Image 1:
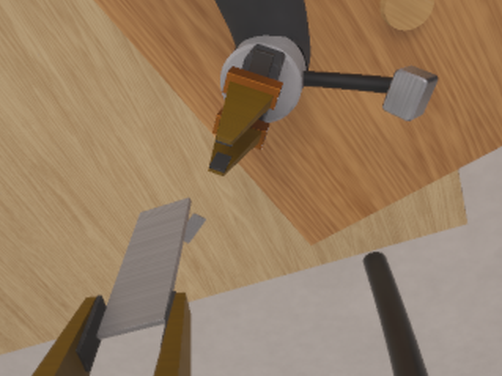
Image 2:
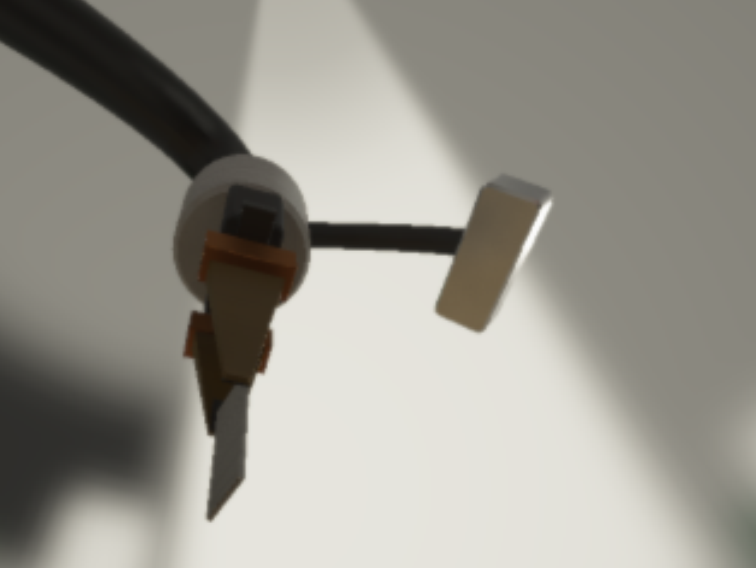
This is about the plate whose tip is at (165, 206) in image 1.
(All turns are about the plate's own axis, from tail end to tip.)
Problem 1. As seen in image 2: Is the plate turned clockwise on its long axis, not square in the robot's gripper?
Yes

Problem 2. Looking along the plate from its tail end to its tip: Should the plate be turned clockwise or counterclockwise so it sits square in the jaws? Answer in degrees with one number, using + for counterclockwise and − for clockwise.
-16

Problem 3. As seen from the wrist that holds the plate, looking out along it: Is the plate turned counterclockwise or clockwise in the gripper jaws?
Counterclockwise

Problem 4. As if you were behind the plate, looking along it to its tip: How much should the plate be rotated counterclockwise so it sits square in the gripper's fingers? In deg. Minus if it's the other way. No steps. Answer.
-16
